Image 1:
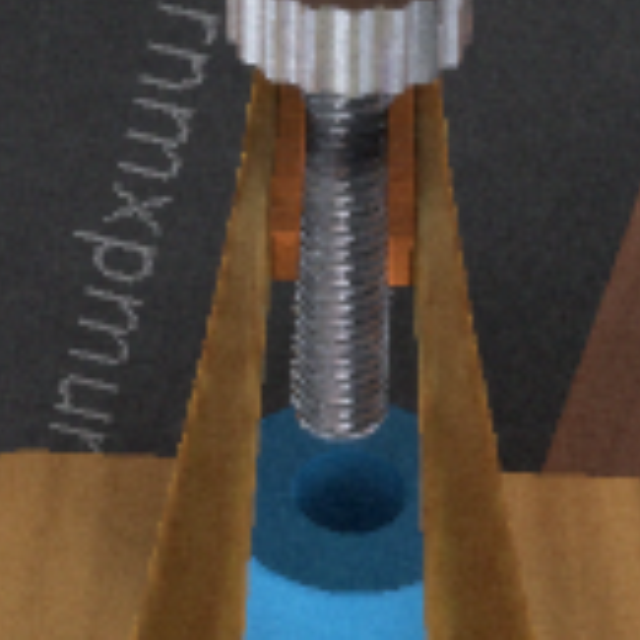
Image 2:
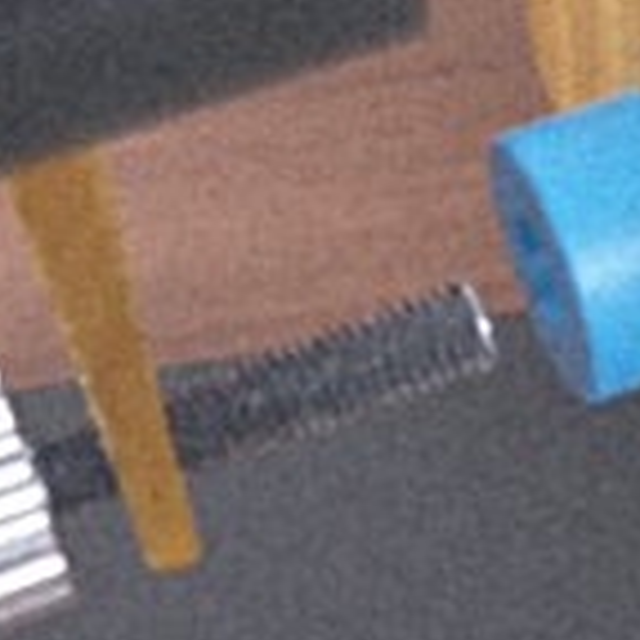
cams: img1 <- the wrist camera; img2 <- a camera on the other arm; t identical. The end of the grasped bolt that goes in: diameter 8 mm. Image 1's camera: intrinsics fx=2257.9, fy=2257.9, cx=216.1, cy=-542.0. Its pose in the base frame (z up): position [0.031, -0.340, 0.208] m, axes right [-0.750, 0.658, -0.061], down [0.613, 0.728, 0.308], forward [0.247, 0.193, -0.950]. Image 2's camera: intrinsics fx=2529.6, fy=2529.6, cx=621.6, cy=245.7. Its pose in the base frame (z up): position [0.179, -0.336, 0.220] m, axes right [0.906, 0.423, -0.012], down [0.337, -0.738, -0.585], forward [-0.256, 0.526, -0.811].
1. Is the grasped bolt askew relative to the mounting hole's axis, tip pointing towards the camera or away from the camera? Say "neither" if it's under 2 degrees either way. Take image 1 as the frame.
neither

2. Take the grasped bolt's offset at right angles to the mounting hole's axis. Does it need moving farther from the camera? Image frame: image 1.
No.

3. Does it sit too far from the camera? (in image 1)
Yes.
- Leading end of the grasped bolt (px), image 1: (339, 410)
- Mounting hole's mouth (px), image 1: (349, 491)
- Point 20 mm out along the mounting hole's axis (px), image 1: (354, 289)
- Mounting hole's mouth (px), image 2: (539, 270)
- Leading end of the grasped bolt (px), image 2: (478, 323)
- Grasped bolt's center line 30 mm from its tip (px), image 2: (118, 454)
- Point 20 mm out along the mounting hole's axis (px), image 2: (302, 356)
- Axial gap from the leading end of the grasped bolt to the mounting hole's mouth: 5.8 mm
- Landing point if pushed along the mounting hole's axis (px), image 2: (545, 299)
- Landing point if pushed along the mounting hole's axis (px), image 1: (338, 466)
